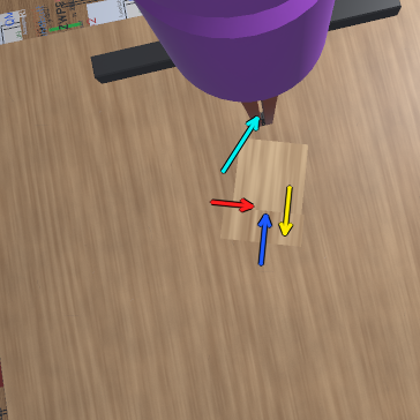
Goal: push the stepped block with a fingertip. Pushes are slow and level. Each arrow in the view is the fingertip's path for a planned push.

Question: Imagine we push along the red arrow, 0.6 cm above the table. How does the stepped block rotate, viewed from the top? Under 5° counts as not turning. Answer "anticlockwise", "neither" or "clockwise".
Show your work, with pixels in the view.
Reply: The push goes from (212, 202) to (251, 206).
In the view, it goes mostly right.
The center of mass is at (266, 207).
The push's line passes through the center of mass.
Pushing right, through the center of mass, slides it with almost no turn.
Answer: neither
